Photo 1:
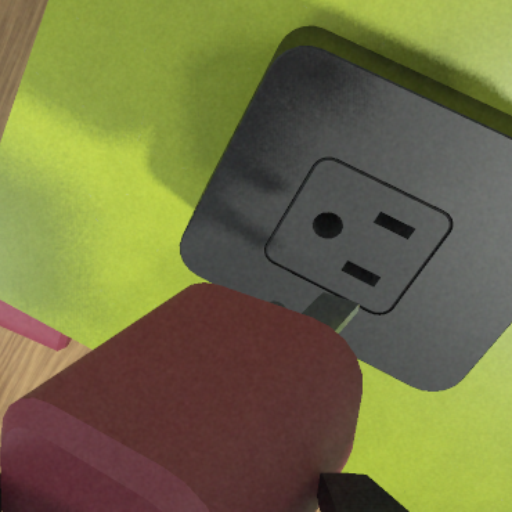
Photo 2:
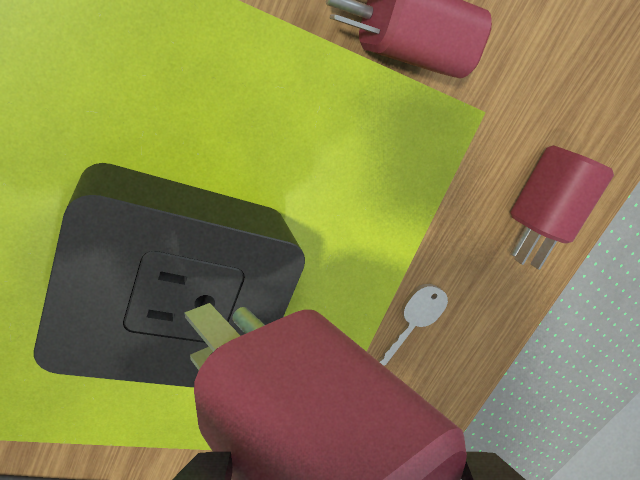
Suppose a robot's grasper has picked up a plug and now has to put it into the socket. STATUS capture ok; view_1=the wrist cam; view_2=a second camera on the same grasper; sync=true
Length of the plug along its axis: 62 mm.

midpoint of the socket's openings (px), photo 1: (354,238)
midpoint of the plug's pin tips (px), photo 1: (308,322)
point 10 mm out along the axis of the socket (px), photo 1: (355,260)
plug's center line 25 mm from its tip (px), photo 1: (243,388)
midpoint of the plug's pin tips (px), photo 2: (218,322)
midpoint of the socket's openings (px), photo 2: (184,300)
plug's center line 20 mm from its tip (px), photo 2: (262,371)
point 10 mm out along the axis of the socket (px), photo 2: (186,319)
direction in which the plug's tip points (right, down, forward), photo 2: [-0.61, -0.41, 0.68]
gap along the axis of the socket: 23 mm
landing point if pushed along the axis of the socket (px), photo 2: (209,275)
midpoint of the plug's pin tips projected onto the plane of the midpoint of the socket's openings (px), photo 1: (311,263)
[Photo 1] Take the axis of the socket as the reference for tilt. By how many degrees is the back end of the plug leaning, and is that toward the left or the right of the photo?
20°, toward the left.
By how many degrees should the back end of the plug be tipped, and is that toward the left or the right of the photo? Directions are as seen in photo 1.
20°, toward the right.
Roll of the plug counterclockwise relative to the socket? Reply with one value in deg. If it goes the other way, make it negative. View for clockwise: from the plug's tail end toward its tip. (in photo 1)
22
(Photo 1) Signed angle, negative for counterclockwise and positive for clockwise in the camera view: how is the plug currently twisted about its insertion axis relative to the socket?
-22°
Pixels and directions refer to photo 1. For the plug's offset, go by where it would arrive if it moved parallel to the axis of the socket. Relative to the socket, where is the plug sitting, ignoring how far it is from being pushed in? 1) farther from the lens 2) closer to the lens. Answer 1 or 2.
1
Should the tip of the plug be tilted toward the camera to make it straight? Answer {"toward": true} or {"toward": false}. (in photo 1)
{"toward": true}
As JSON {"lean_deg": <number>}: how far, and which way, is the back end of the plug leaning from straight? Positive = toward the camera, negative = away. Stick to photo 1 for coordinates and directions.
{"lean_deg": 6}
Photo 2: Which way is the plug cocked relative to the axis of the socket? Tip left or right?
left
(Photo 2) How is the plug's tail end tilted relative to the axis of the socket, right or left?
right
